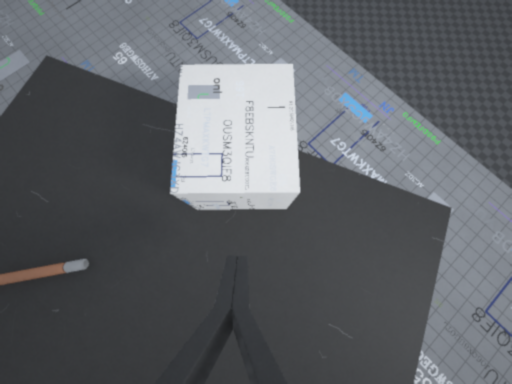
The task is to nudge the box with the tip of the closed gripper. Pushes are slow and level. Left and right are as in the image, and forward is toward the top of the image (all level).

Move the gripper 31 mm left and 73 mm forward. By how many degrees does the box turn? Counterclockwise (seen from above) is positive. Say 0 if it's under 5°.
-27

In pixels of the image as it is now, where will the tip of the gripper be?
[189, 144]

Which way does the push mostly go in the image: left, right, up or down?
up

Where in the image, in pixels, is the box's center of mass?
[239, 145]
